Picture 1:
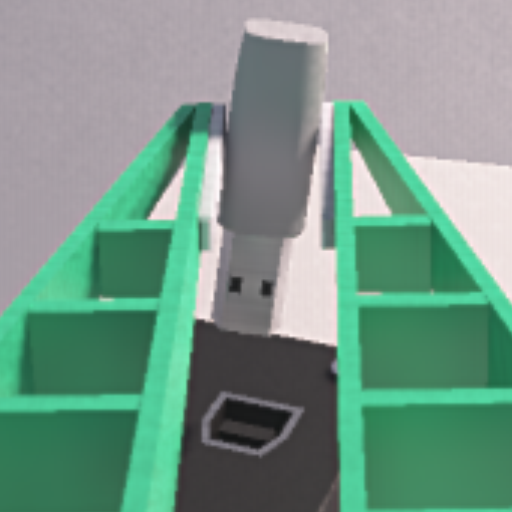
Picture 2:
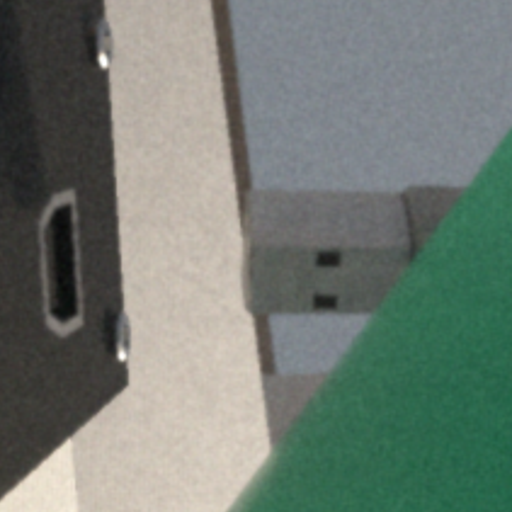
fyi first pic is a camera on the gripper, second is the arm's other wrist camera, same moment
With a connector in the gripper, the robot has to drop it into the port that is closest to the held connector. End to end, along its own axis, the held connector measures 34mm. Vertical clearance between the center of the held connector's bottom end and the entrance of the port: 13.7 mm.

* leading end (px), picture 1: (245, 322)
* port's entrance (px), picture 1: (247, 424)
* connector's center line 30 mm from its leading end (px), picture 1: (281, 68)
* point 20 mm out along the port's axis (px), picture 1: (244, 274)
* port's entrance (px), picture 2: (60, 265)
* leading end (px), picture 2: (245, 257)
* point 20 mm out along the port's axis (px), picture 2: (329, 254)
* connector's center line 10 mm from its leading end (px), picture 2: (378, 259)
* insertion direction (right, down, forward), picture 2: [-1.00, 0.04, -0.03]
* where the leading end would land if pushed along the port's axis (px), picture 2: (60, 265)
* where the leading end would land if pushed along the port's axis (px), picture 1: (247, 424)
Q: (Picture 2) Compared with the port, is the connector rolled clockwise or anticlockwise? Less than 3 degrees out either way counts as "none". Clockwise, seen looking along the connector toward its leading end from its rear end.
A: anticlockwise
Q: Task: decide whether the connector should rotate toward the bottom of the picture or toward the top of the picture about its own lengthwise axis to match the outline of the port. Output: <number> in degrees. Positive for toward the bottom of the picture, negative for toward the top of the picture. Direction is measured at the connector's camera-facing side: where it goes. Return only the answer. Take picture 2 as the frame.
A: -20
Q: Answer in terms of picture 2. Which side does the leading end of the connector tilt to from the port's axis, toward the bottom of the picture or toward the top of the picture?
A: up
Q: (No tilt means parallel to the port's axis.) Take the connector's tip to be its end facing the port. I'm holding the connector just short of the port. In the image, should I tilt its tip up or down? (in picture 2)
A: Down
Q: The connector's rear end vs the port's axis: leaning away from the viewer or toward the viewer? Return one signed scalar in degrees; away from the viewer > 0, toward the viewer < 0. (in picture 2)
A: 13
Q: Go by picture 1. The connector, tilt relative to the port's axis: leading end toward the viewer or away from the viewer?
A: toward
